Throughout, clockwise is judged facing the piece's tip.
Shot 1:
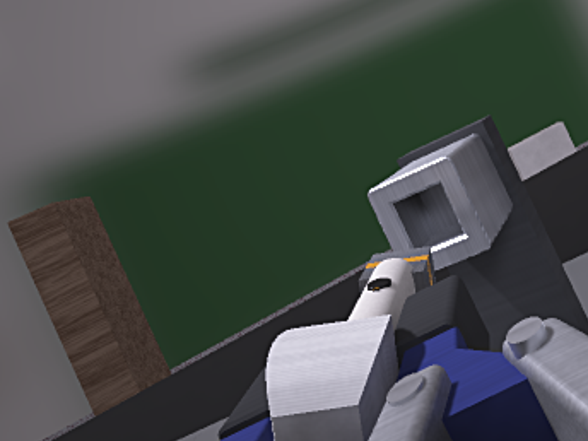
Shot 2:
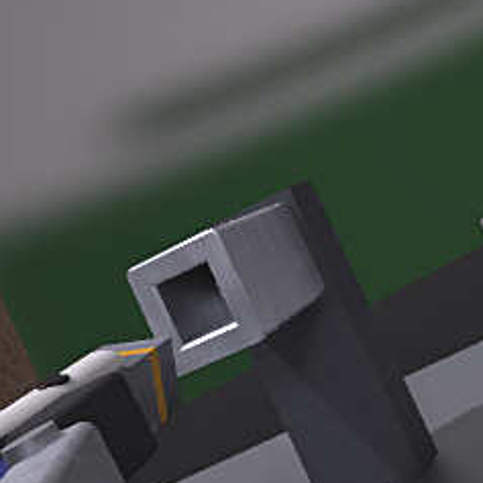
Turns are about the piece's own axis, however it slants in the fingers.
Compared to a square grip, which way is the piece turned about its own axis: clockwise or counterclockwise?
Counterclockwise

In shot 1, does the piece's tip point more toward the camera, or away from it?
Away

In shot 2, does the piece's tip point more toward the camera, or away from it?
Away
